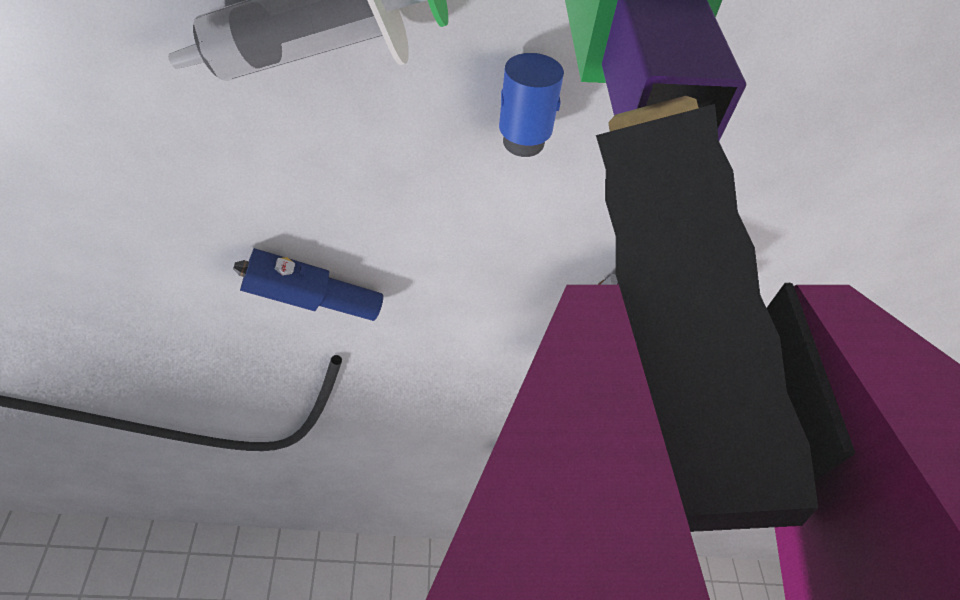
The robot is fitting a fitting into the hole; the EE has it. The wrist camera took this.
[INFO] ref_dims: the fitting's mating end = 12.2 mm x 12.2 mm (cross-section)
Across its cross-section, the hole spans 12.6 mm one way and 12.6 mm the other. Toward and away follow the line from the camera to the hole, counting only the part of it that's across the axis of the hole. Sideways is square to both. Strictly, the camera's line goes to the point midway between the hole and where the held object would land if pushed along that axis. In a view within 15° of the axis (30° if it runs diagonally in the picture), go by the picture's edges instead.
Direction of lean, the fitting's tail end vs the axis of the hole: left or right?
left
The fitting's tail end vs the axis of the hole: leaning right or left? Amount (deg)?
left, 4°
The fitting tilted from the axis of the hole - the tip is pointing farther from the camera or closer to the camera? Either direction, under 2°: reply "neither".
closer
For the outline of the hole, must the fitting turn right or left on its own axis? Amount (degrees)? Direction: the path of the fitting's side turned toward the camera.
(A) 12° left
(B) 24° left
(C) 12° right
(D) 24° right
D
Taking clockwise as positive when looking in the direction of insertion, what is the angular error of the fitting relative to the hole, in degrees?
-24°
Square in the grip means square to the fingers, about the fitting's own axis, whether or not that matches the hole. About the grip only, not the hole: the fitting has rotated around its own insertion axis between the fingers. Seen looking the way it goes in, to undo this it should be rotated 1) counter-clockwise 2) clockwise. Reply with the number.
2
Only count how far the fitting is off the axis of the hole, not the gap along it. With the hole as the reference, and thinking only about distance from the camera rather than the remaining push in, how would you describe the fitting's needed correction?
Further from the camera
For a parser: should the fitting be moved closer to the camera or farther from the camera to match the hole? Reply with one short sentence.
It should be moved farther from the camera.
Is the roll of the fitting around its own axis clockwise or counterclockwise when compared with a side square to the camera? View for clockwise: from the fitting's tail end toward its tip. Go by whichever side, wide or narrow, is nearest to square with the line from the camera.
clockwise
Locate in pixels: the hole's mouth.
[681, 120]
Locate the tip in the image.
[653, 128]
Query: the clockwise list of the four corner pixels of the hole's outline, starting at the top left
[653, 83], [737, 86], [705, 153], [630, 151]
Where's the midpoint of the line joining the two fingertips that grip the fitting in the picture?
[687, 314]
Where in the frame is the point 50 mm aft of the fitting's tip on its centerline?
[721, 461]
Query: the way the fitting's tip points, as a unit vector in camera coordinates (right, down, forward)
[-0.01, -0.88, 0.47]
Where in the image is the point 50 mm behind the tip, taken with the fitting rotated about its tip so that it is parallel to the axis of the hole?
[746, 441]
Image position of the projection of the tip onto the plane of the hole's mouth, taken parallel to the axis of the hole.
[650, 120]
